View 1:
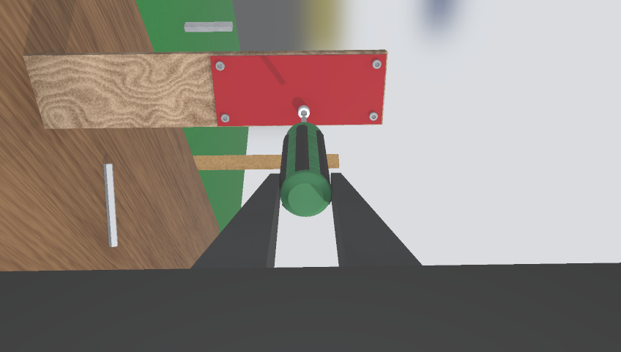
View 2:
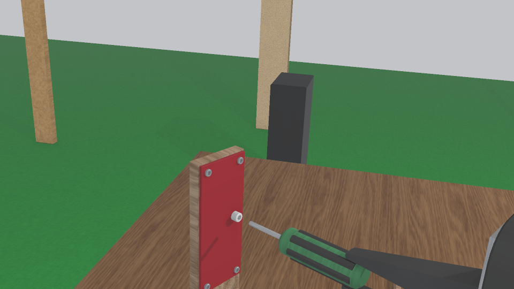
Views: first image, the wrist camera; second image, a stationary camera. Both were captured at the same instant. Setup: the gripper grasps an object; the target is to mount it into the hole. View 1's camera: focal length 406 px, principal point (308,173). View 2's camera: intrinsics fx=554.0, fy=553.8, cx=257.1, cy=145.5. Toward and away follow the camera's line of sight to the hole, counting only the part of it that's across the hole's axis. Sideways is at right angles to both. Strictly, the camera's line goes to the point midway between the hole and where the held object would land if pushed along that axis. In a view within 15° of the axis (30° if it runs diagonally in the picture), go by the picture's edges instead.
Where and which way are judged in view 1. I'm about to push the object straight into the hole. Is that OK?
Yes. It's lined up and straight, so slide it straight in.
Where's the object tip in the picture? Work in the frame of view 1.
(303,118)
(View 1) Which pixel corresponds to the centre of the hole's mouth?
(303,113)
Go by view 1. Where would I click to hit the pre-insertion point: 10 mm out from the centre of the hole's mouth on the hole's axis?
(303,118)
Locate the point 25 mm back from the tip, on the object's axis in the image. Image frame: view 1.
(304,133)
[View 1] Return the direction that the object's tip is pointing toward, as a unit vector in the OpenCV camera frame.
[-0.02, -0.43, 0.90]
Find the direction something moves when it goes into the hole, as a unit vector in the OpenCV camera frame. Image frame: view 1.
[-0.01, -0.43, 0.90]
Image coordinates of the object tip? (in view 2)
(250,222)
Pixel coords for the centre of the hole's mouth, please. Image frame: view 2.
(239,217)
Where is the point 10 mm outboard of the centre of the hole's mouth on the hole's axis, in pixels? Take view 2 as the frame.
(249,222)
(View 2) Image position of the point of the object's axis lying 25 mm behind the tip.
(276,235)
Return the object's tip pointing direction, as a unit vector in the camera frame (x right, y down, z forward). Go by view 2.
[-0.75, -0.26, 0.61]
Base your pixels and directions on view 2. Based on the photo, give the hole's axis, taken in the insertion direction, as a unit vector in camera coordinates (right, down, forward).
[-0.75, -0.27, 0.61]
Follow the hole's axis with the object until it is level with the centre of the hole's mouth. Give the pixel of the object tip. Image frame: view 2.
(239,217)
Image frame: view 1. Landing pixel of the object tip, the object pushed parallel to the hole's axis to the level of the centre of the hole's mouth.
(303,113)
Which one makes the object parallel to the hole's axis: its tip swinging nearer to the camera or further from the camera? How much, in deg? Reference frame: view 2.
0°
